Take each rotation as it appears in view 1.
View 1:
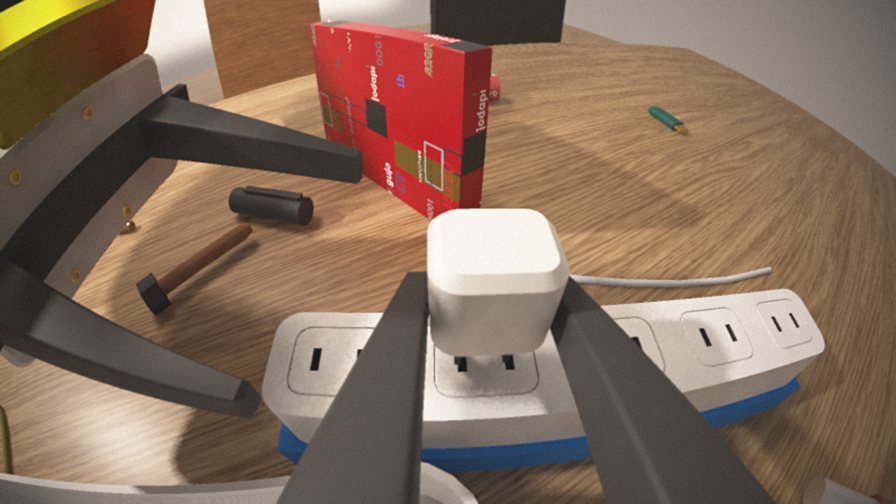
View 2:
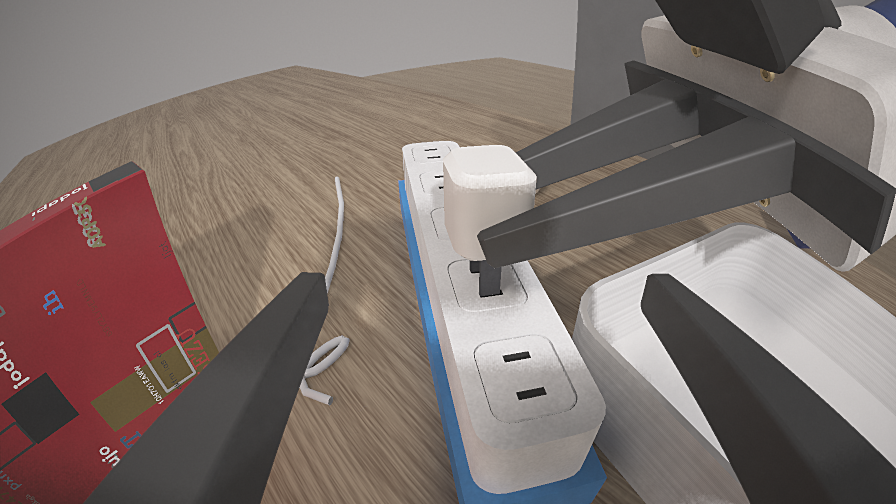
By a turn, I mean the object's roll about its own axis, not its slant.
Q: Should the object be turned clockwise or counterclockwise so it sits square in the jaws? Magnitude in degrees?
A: Clockwise, 2°
